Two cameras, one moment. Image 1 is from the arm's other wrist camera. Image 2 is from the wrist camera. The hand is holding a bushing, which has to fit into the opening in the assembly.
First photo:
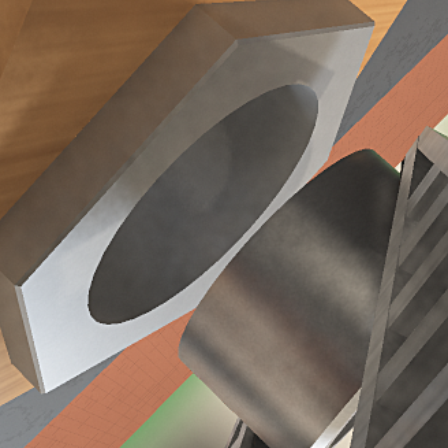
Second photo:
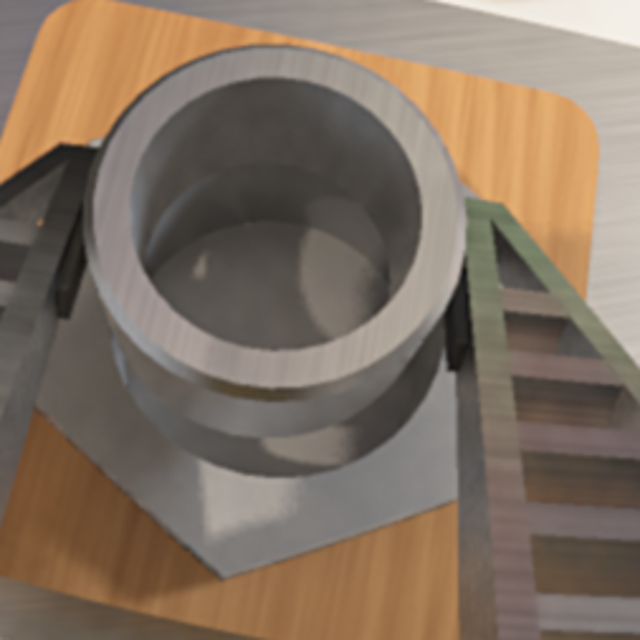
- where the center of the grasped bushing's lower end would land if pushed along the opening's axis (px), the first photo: (217, 197)
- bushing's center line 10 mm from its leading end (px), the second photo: (271, 243)
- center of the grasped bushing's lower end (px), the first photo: (283, 257)
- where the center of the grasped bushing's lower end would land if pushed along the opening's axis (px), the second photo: (263, 306)
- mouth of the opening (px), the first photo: (211, 207)
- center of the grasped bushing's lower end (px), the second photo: (267, 276)
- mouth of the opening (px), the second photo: (279, 309)
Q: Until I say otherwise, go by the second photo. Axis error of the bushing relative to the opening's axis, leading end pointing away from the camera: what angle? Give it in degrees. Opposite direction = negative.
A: 0
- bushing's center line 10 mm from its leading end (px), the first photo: (343, 313)
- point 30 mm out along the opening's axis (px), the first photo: (391, 372)
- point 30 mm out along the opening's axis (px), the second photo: (297, 211)
